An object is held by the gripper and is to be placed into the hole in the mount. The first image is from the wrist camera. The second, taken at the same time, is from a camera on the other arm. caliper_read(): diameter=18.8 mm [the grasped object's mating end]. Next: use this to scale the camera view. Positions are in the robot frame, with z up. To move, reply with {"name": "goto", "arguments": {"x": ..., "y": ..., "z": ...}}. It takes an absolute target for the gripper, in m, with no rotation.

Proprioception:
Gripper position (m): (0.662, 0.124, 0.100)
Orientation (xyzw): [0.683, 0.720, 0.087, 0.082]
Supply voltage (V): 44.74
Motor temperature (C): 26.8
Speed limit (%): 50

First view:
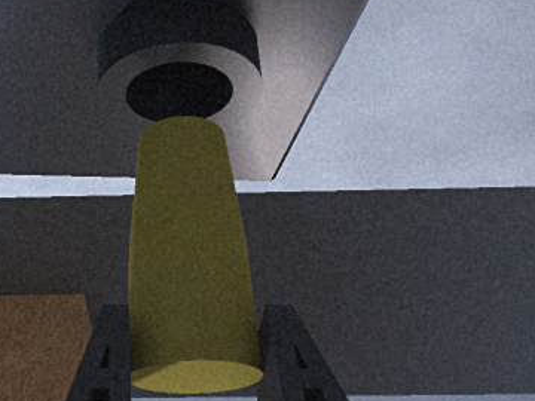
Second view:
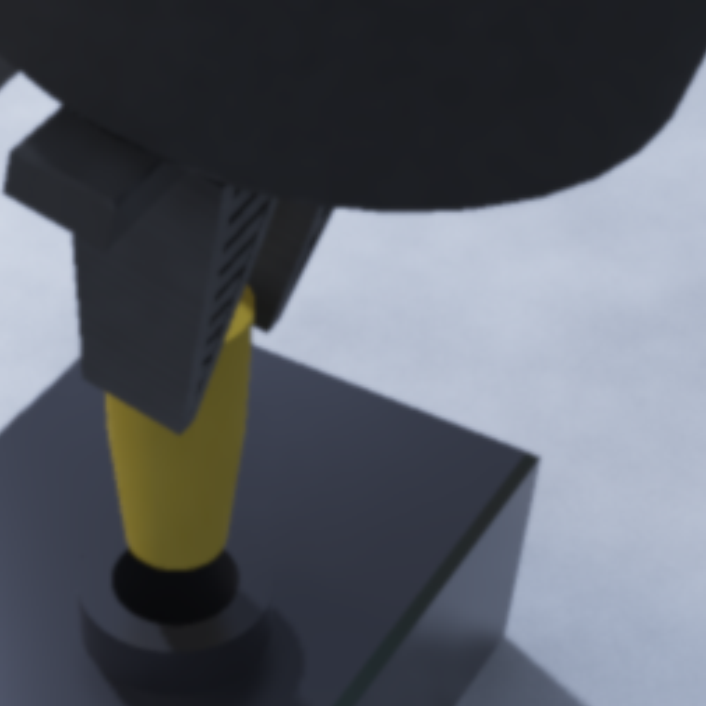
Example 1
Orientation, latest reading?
[0.683, 0.720, 0.087, 0.082]
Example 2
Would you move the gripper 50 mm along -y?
{"name": "goto", "arguments": {"x": 0.662, "y": 0.074, "z": 0.100}}
